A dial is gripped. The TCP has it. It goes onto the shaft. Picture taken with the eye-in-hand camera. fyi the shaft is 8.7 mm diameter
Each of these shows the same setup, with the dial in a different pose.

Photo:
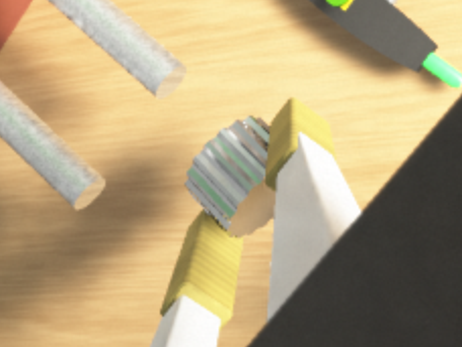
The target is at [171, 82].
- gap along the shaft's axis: 18 mm

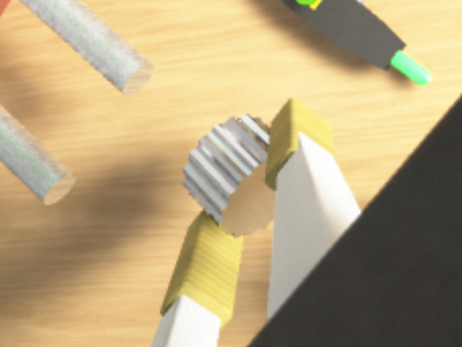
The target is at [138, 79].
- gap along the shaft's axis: 24 mm

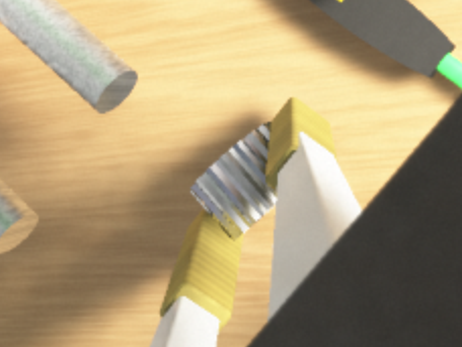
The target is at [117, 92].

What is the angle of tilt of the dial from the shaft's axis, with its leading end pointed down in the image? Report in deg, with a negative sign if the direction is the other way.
-7
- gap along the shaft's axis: 13 mm

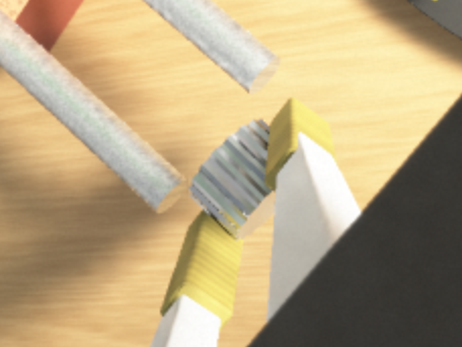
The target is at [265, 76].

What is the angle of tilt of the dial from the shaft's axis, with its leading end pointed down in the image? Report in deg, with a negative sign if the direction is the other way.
-2
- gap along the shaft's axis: 2 mm

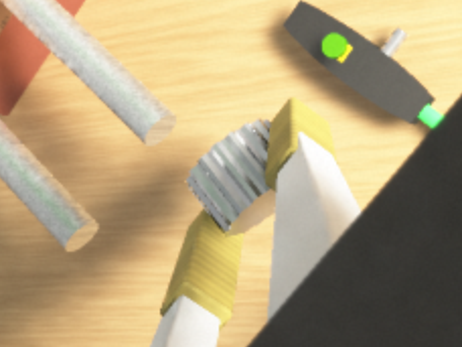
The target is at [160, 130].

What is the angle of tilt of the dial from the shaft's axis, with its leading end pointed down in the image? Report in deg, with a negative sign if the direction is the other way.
-8
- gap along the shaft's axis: 15 mm

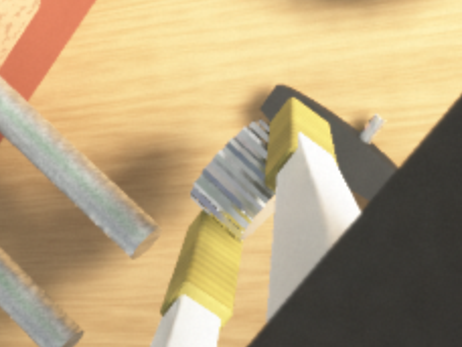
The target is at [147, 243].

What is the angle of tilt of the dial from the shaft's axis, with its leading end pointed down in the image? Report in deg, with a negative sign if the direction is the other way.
-1
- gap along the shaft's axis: 2 mm

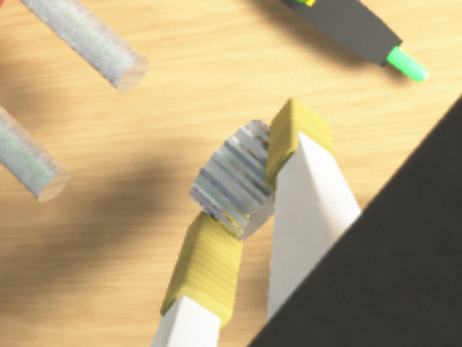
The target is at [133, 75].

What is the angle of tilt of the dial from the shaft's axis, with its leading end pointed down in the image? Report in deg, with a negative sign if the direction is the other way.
0
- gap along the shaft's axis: 26 mm

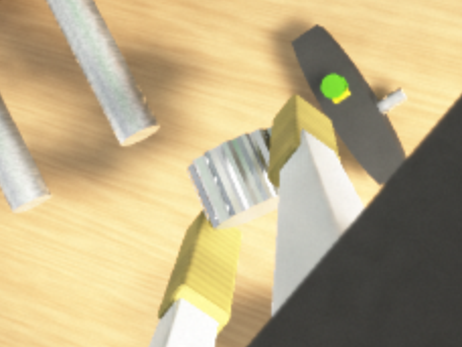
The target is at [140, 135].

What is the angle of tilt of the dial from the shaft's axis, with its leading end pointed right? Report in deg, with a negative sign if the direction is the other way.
4
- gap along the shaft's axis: 12 mm
